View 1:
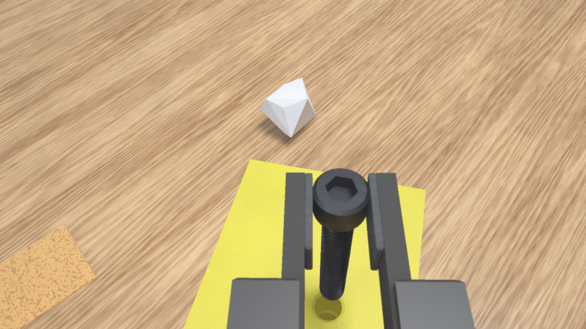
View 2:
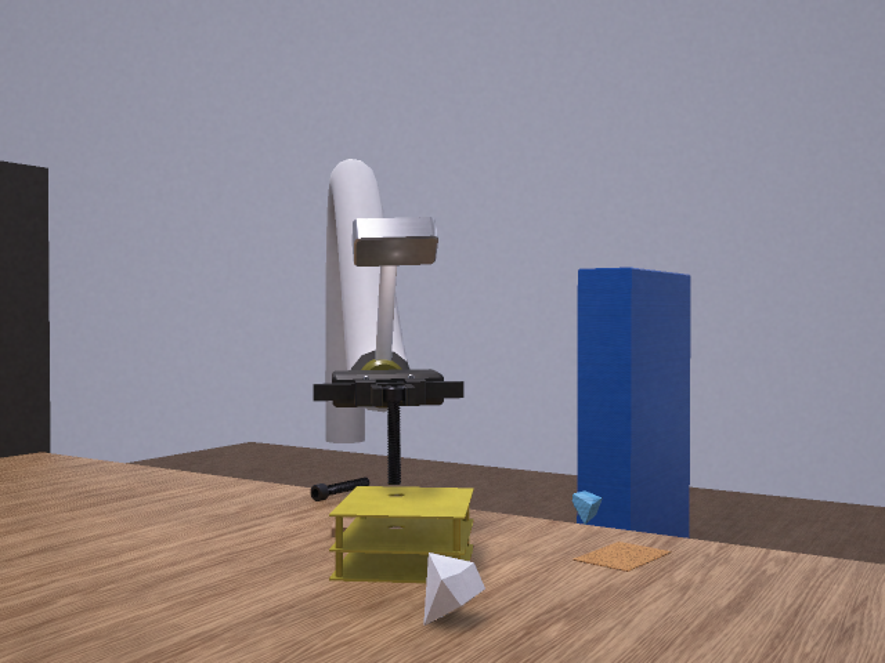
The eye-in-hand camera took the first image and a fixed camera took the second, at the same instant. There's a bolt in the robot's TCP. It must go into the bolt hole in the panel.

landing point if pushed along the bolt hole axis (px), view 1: (331, 297)
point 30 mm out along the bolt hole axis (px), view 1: (330, 275)
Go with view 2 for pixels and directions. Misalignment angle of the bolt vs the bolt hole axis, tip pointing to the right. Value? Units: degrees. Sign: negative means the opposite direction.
0.5
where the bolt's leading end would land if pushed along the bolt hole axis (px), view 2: (394, 495)
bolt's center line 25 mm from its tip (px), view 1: (334, 260)
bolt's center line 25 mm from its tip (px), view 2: (394, 448)
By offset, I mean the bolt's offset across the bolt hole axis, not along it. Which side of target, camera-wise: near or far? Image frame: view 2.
Near.
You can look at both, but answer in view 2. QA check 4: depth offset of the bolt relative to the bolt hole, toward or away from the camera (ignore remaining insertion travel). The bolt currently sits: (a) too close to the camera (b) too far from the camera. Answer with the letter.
a
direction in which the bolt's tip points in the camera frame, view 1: [0.03, 0.61, 0.79]
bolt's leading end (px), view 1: (331, 288)
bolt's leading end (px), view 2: (394, 483)
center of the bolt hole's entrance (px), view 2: (396, 494)
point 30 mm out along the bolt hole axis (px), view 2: (395, 453)
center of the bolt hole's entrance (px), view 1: (328, 306)
